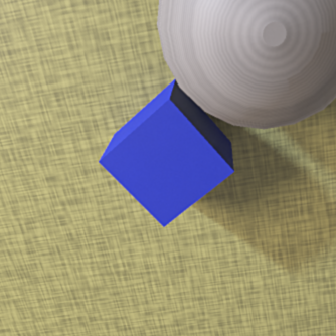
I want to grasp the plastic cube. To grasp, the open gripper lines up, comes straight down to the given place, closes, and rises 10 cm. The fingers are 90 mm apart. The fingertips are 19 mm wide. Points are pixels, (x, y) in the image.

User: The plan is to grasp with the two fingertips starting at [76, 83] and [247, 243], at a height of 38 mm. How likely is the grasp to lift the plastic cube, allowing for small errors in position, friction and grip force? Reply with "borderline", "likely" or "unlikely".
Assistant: borderline
